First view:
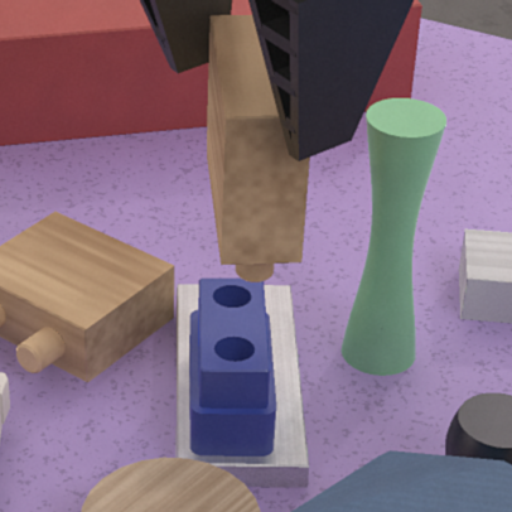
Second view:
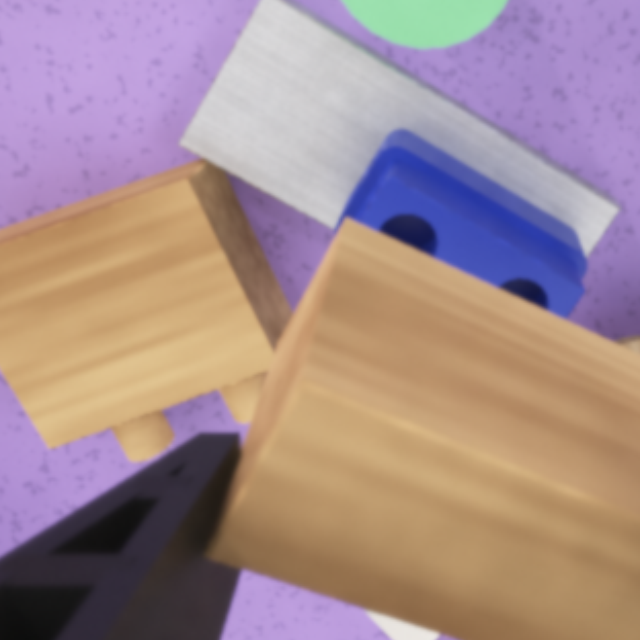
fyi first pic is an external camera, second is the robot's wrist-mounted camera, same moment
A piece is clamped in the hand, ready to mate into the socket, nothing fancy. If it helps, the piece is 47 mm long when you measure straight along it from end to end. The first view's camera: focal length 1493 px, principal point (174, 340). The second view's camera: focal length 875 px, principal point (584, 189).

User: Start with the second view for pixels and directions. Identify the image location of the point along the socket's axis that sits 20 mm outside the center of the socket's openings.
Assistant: (464, 329)
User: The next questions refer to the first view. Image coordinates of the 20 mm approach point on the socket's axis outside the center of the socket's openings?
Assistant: (236, 252)
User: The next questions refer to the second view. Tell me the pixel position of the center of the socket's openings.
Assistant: (464, 274)
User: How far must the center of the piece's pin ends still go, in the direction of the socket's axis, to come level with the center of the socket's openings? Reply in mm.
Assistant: 22 mm
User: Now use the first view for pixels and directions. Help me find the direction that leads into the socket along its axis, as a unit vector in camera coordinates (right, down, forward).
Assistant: [-0.01, 0.79, 0.61]
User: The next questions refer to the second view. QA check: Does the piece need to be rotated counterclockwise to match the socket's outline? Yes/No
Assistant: No
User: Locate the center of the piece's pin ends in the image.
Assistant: (470, 313)
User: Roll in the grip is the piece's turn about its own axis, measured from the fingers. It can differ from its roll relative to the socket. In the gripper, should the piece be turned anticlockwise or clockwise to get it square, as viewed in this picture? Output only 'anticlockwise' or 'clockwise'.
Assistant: anticlockwise
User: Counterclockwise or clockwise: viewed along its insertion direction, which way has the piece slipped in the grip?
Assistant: It has slipped clockwise in the grip.
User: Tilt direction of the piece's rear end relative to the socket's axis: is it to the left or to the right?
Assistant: Right
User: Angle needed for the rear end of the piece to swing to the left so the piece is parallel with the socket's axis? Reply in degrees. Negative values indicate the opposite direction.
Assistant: 2
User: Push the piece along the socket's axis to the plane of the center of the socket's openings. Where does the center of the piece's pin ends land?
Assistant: (470, 256)
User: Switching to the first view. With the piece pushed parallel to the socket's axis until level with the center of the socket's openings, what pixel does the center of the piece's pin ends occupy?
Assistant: (246, 319)
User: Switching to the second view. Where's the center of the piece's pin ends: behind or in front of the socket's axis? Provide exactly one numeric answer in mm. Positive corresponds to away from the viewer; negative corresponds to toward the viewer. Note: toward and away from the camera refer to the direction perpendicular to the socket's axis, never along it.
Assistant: -3
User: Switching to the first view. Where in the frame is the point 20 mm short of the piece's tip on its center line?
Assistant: (253, 171)
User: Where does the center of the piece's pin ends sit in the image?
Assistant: (250, 244)
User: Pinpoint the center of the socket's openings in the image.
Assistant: (233, 321)
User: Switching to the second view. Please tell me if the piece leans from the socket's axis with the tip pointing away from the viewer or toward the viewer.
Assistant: Toward
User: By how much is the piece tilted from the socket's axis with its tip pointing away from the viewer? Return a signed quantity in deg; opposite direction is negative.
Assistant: -2
